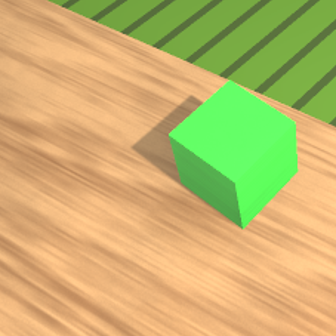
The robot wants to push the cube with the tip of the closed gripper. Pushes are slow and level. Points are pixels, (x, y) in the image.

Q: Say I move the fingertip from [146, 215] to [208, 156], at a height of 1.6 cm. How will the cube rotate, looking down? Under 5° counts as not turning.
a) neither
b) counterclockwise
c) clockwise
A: c
